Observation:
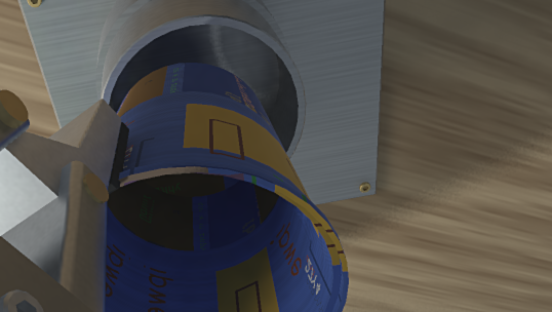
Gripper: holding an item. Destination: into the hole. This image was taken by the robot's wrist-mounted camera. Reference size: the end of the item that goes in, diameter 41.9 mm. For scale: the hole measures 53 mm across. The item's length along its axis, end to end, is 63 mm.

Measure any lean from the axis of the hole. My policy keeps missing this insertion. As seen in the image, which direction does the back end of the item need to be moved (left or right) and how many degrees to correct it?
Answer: Right, 6 degrees

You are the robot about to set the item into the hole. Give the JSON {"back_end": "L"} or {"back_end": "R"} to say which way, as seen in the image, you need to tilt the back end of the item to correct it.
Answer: {"back_end": "R"}

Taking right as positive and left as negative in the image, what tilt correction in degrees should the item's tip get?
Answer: -6°

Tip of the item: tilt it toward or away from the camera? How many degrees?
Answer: Away, 2°

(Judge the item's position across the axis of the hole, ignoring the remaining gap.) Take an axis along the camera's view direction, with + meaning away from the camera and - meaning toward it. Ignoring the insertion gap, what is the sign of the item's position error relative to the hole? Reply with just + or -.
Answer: +

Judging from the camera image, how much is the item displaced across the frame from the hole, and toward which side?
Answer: 4.2 mm toward the left

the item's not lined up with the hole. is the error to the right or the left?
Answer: to the left
